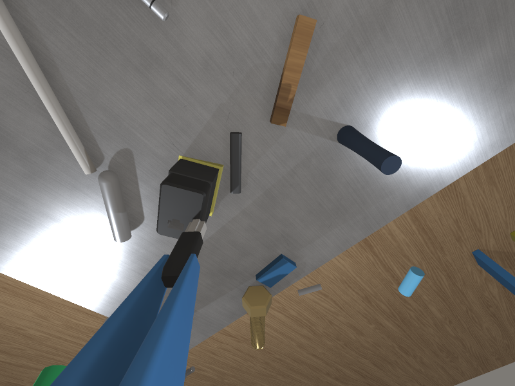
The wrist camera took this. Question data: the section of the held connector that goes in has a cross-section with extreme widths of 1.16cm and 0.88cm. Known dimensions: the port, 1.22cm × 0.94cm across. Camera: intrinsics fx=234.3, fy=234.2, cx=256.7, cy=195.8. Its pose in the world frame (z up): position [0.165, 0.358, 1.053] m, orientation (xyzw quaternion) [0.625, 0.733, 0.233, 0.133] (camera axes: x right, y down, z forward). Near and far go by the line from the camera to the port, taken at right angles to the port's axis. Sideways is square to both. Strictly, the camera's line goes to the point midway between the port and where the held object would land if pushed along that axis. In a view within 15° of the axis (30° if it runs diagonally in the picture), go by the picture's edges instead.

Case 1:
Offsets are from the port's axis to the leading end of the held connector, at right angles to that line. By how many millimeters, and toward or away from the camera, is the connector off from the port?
10.7 mm toward the camera.
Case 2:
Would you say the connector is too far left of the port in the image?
No
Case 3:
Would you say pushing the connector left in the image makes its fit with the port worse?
No
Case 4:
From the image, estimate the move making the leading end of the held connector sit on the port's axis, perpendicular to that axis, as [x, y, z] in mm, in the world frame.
[5.3, -17.1, -2.4]
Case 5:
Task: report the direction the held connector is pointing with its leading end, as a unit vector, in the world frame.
[0.01, 0.15, -0.99]
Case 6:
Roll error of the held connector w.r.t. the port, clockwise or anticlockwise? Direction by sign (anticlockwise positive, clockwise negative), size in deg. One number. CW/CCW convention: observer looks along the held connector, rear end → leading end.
22
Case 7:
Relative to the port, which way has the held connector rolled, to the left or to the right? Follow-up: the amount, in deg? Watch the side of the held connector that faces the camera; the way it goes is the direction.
22° left
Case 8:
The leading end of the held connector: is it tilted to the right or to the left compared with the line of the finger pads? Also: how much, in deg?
2° left
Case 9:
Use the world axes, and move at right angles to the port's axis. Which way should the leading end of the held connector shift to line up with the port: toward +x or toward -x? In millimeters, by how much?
5.3 mm +x
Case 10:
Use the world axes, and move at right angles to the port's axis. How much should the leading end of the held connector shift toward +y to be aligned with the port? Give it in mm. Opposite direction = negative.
-17.1
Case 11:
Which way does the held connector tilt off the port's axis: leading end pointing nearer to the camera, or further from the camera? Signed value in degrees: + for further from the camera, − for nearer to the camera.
0
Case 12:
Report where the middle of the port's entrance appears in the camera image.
(175,225)
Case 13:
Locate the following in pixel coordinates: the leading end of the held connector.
(198,225)
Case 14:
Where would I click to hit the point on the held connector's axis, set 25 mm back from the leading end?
(188,247)
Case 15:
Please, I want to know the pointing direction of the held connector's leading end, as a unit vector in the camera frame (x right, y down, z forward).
[0.05, -0.47, 0.88]
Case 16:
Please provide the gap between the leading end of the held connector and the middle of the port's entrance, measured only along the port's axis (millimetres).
1.3
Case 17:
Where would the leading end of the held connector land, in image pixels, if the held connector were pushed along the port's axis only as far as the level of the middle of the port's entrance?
(198,224)
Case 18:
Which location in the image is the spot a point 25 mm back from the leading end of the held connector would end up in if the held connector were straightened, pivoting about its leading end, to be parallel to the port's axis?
(188,247)
